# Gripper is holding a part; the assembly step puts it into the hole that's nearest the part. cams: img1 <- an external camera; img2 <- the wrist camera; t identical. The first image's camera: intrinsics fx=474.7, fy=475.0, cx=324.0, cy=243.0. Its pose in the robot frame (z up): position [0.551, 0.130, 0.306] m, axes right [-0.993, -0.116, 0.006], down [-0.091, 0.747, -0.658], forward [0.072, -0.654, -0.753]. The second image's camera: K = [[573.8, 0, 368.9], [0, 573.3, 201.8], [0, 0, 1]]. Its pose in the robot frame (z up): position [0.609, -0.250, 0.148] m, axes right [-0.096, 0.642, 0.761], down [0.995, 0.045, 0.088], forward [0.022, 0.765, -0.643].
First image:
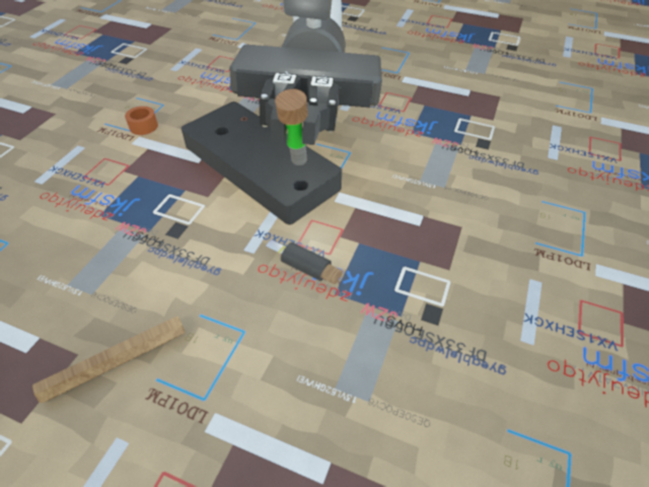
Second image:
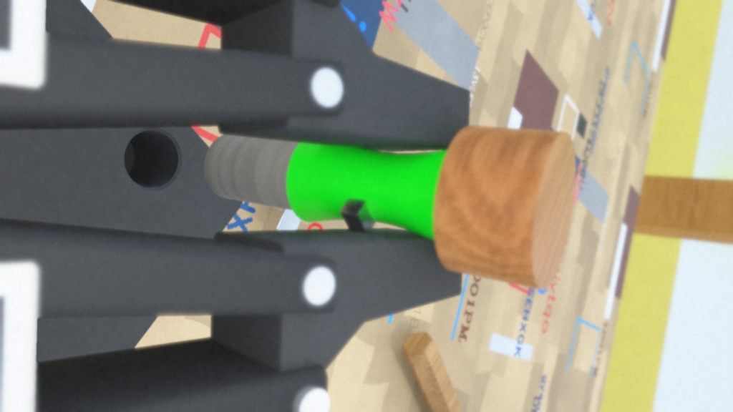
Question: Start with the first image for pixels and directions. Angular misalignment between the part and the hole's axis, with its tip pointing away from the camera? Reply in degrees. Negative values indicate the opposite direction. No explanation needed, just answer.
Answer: 9

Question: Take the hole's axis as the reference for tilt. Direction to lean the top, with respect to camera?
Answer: Away from the camera.

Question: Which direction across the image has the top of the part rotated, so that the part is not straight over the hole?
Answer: Left

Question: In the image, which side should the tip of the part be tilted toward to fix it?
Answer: Left

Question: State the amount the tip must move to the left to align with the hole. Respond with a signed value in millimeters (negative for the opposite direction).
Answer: -0.1
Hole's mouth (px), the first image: (300, 185)
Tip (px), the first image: (299, 160)
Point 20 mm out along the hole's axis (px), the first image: (299, 167)
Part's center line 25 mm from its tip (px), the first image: (296, 138)
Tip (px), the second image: (227, 165)
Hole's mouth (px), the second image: (153, 159)
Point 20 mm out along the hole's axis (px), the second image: (203, 163)
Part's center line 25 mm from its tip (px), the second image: (330, 179)
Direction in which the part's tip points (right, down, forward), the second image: [-0.85, -0.13, 0.51]
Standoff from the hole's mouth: 28.4 mm
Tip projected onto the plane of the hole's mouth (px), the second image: (153, 159)
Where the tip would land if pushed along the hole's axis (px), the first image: (300, 185)
